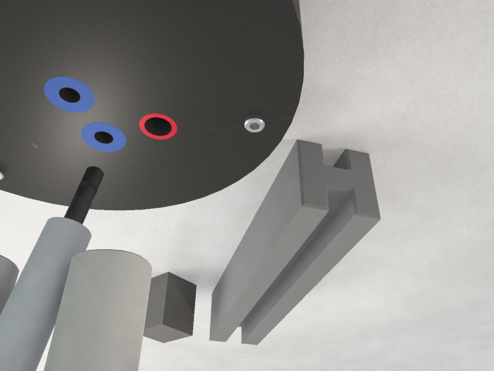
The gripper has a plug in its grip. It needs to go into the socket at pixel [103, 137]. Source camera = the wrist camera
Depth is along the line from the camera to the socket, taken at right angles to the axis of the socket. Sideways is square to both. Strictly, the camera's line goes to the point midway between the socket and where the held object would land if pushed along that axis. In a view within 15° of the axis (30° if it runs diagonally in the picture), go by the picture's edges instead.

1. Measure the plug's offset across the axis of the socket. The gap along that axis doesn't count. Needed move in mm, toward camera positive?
-4.8 mm
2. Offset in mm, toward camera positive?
4.8 mm
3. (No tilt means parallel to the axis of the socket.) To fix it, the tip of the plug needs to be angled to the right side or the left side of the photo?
It needs to be angled to the left side.
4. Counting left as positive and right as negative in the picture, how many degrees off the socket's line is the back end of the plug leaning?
8°
